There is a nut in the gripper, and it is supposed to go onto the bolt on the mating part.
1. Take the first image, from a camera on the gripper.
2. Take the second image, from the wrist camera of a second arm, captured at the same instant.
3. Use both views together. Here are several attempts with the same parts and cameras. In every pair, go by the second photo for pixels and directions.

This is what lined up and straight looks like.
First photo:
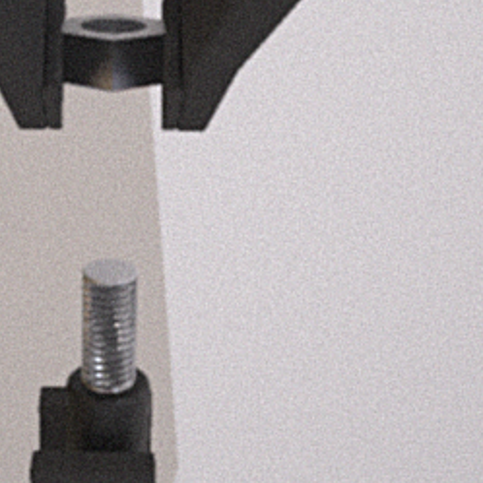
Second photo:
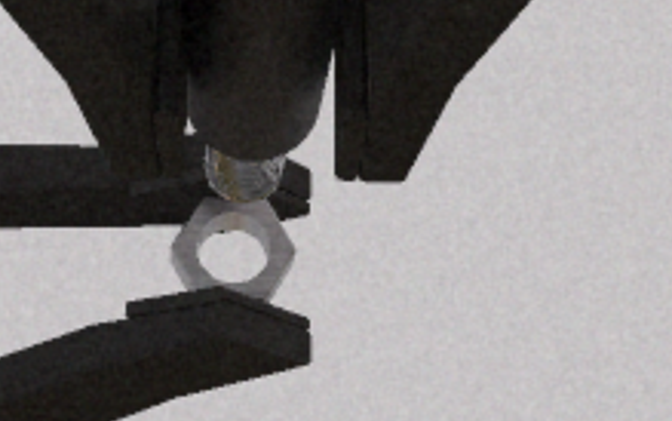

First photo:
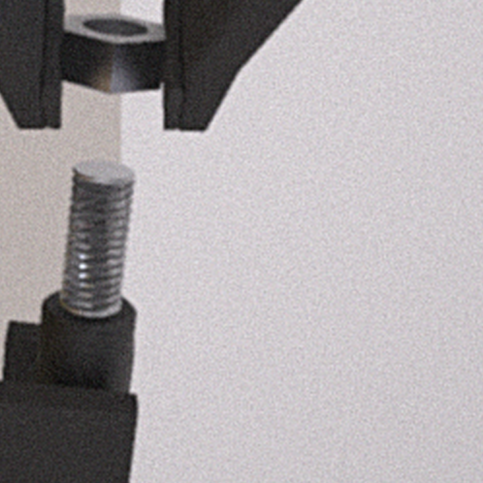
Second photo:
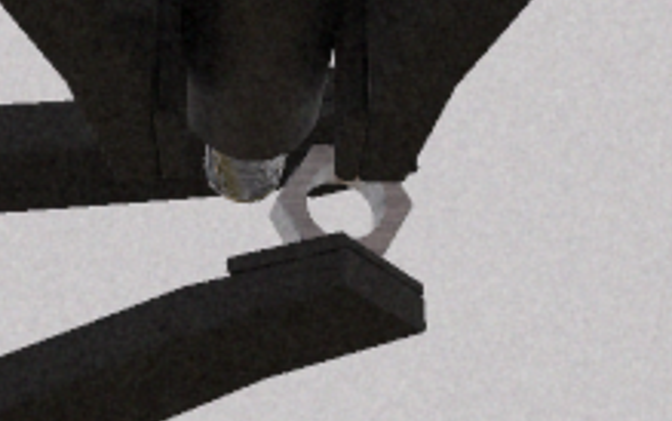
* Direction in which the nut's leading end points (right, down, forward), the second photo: [0.12, -0.40, -0.91]

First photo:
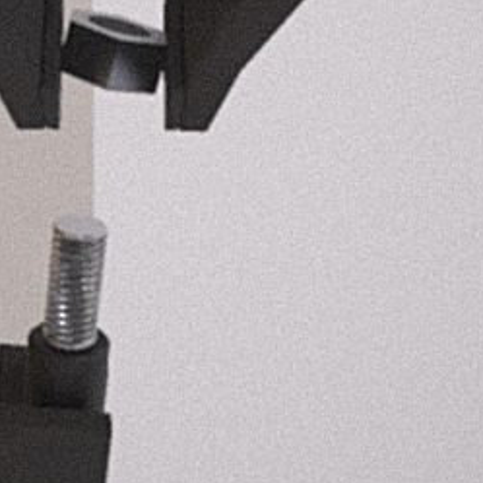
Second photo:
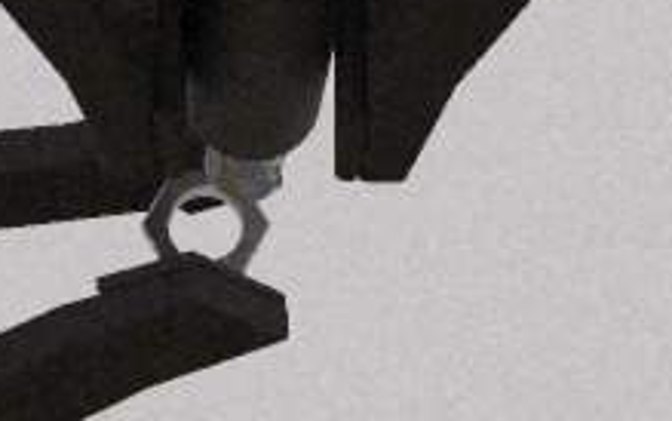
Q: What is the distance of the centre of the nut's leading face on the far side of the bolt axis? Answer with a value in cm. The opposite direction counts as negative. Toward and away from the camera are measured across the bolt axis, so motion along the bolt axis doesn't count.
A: +0.1
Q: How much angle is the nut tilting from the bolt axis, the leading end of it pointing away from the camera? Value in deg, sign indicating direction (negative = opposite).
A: -8.9
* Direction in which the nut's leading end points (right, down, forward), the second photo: [0.03, -0.26, -0.96]
